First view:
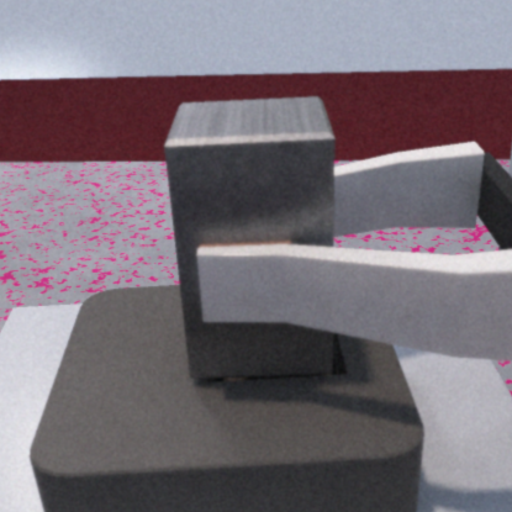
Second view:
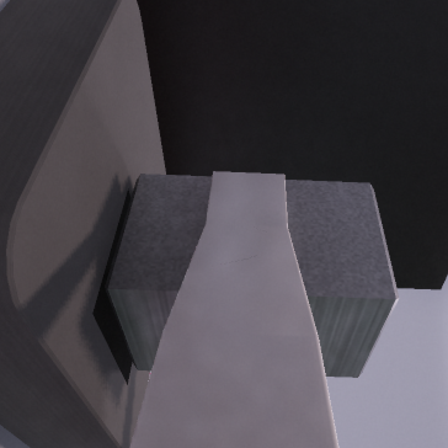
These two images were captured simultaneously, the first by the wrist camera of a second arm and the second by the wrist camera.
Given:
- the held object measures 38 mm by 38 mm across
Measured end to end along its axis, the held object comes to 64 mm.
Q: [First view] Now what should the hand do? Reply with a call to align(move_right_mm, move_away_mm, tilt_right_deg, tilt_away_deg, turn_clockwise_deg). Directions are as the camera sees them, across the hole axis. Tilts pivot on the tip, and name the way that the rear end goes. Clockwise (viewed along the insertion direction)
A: align(3.6, 2.5, 0, 0, -2)
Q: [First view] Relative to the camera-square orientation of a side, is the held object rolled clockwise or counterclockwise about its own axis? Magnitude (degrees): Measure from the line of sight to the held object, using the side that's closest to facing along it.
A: 1 degree clockwise
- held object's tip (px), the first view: (261, 343)
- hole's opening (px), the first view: (273, 343)
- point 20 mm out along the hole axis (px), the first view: (270, 281)
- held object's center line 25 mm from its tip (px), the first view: (257, 263)
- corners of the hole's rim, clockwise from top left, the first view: (209, 316), (330, 309), (347, 374), (206, 382)
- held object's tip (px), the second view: (134, 273)
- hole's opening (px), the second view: (127, 289)
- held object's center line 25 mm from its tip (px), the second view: (227, 277)
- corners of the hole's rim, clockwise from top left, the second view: (128, 188), (150, 274), (127, 385), (92, 313)
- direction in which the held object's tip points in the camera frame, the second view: [-1.00, -0.04, -0.02]
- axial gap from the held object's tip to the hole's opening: 0.16 cm
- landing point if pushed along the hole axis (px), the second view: (128, 273)
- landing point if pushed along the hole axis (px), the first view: (261, 348)
